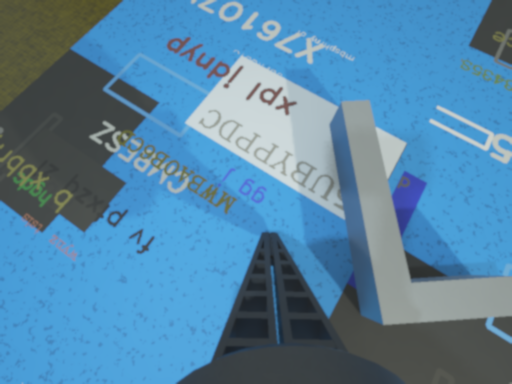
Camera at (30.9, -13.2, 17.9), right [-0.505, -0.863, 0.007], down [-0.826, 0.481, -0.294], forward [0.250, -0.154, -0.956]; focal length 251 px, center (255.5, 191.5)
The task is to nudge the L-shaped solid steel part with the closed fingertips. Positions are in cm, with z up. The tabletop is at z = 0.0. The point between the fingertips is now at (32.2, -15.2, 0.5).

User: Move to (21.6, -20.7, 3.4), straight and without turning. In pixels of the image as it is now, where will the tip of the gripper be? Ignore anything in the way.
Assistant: (473, 357)

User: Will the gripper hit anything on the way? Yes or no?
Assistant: Yes
